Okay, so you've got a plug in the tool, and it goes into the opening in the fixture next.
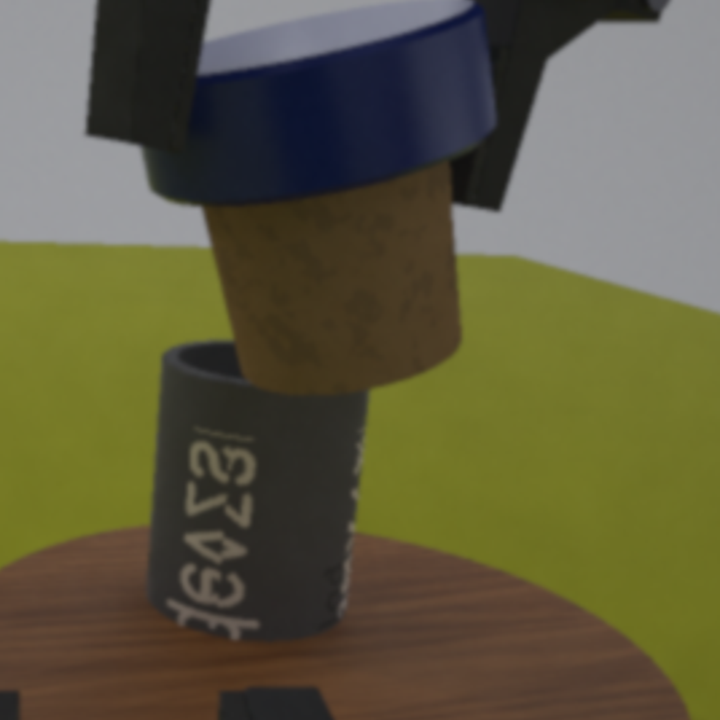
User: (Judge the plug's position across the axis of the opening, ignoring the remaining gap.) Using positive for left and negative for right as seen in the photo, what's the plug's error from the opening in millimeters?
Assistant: -12.0 mm

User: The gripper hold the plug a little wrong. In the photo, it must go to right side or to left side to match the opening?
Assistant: Left side

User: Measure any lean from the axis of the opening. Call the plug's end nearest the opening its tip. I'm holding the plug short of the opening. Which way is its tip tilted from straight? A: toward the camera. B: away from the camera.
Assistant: B

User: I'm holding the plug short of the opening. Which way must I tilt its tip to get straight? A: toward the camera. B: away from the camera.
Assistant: A

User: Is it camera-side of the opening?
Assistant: Yes.

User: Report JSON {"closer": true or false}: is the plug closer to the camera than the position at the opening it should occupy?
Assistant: {"closer": true}

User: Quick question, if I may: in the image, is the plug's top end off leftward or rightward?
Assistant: It is off 14° leftward.

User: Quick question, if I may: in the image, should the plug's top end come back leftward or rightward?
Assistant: It should come back 14° rightward.

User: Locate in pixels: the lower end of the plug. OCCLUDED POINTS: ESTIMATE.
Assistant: (349, 350)

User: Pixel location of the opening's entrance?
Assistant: (266, 361)

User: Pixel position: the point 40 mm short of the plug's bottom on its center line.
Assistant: (299, 38)

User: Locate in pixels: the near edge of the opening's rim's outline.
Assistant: (261, 381)

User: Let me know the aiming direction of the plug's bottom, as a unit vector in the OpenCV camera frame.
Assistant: [0.21, 0.91, 0.35]

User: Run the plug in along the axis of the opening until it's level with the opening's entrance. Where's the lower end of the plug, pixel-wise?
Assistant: (339, 444)
